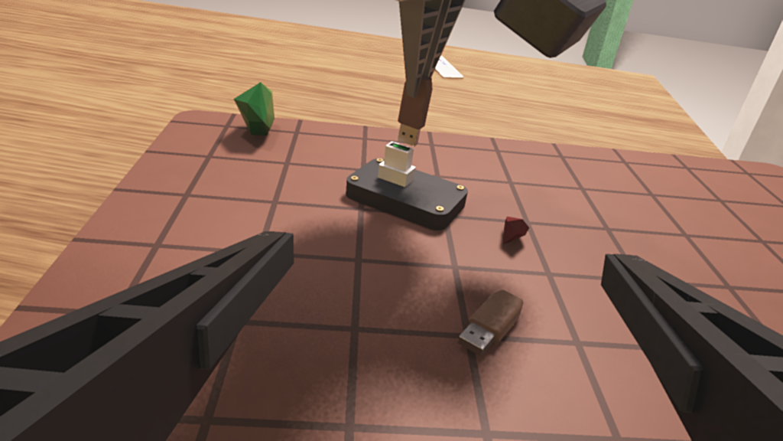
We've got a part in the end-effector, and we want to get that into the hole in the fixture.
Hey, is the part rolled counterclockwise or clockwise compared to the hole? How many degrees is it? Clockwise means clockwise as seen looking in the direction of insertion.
0.0°

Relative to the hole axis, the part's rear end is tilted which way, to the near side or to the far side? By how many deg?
Far side, 1.3°

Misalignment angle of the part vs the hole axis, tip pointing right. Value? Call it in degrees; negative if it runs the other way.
-3.5

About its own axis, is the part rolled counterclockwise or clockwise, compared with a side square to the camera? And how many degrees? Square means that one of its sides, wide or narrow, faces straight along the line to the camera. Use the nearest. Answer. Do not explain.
Clockwise, 22.3°
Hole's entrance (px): (399, 146)
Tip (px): (407, 142)
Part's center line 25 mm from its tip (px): (415, 103)
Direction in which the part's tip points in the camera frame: [-0.17, 0.84, 0.51]
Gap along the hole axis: 2.6 mm
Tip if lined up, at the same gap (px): (400, 142)
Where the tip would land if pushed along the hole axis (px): (406, 146)
